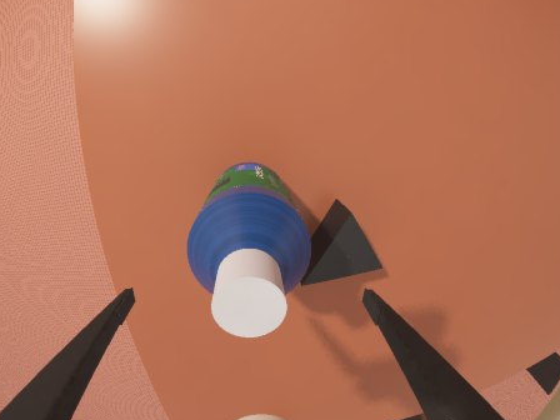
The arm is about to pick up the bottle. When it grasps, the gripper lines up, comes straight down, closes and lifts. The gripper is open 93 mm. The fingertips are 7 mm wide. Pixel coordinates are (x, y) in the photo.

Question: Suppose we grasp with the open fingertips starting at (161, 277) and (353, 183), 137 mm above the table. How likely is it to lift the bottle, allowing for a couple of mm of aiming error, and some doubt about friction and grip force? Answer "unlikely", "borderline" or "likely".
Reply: unlikely
